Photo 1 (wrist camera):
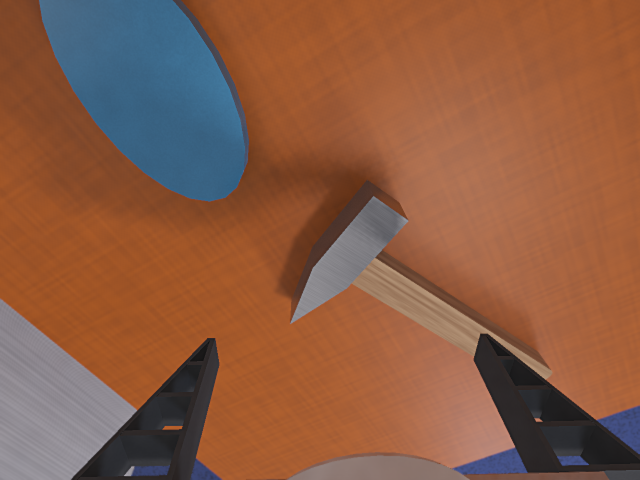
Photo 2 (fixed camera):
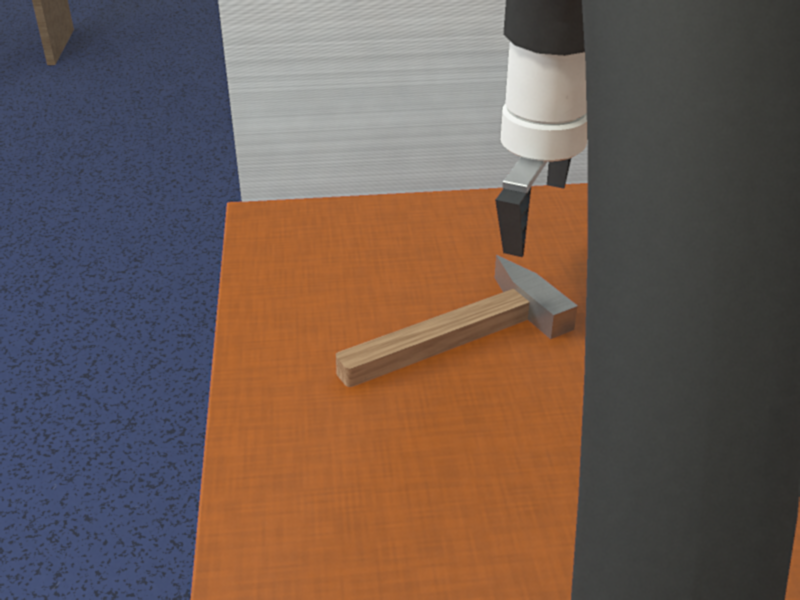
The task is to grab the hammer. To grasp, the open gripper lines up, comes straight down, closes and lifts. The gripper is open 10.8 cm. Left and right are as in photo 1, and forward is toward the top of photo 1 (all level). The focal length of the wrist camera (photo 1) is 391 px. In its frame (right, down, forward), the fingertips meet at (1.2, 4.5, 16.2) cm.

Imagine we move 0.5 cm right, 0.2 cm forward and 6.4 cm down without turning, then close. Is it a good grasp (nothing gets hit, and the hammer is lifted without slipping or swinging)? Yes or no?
Yes
